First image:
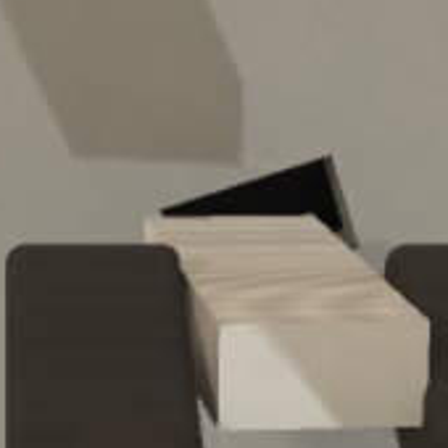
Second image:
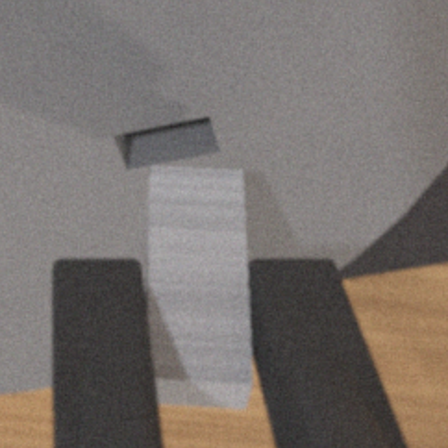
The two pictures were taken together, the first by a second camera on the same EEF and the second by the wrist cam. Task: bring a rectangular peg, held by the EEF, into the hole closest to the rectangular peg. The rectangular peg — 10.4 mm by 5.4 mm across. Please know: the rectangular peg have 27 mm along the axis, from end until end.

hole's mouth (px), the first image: [259, 228]
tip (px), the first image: [228, 259]
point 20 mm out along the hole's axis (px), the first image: [309, 308]
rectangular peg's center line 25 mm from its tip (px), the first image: [314, 364]
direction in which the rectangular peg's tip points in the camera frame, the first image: [-0.07, -0.17, 0.98]
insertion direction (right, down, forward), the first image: [-0.02, -0.19, 0.98]
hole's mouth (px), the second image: [167, 143]
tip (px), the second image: [194, 182]
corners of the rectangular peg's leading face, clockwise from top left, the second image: [150, 165], [242, 170], [236, 199], [147, 194]
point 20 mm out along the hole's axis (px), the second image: [175, 282]
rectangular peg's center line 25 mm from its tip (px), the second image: [196, 374]
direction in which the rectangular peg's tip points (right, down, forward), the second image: [0.07, -0.80, 0.60]
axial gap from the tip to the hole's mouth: 0.0064 m
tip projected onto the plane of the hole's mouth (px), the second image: [190, 141]
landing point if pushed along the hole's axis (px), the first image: [216, 236]

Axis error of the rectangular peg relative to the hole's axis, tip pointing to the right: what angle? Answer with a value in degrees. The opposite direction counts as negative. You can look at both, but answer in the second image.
+3.0

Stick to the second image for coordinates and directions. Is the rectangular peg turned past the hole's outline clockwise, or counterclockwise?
clockwise

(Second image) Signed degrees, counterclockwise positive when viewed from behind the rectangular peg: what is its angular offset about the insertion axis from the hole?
-18.1

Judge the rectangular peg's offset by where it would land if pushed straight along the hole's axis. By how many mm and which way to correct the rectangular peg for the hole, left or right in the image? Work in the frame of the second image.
2.8 mm left
